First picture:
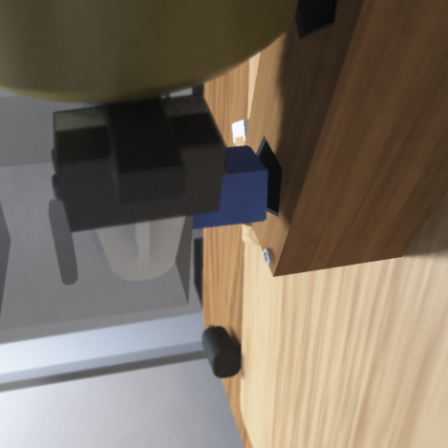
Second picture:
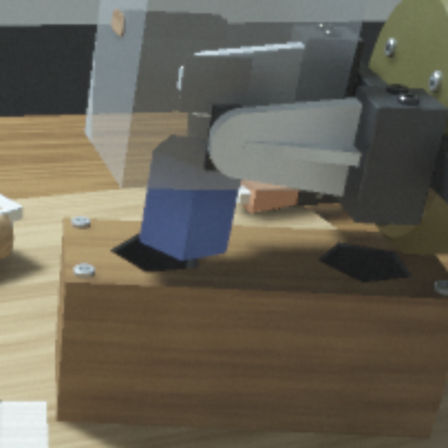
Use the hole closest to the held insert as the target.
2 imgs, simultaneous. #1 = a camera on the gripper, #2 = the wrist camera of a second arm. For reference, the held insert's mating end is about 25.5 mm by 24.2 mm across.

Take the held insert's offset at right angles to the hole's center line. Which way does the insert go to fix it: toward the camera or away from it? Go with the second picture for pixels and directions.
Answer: Away from the camera, 7 mm.
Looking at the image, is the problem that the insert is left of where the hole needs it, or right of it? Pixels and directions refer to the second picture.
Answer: It's right of it.
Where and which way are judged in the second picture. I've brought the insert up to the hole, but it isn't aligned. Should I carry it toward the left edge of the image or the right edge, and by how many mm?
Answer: The left edge, 7 mm
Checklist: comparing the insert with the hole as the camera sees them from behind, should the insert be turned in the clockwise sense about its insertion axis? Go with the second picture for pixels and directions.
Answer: Yes
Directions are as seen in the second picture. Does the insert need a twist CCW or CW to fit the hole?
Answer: It needs an 11° twist CW.
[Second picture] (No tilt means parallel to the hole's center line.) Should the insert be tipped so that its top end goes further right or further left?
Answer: left
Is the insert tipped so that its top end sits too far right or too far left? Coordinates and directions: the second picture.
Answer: right
